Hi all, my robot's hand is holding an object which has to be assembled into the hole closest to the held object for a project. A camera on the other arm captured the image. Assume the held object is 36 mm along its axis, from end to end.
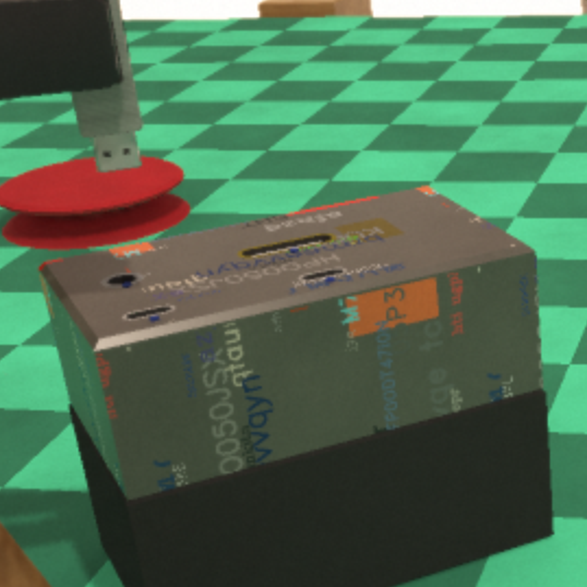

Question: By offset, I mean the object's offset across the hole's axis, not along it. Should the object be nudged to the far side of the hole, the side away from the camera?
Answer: No
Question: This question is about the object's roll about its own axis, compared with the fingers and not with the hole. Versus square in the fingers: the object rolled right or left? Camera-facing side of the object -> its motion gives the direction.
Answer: Right
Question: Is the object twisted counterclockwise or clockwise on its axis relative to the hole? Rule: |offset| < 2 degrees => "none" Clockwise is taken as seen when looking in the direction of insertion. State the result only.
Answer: Clockwise
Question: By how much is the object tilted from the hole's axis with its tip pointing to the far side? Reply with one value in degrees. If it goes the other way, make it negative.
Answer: -3
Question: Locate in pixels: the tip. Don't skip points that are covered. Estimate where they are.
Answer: (120, 169)
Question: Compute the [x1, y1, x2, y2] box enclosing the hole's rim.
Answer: [126, 306, 171, 318]
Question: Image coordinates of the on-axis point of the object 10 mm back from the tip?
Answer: (108, 116)
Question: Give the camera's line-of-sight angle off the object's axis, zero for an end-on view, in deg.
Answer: 79 degrees
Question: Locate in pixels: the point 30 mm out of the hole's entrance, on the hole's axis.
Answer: (118, 163)
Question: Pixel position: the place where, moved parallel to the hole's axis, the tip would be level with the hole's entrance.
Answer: (147, 304)
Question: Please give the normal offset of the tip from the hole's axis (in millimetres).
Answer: 4.7 mm
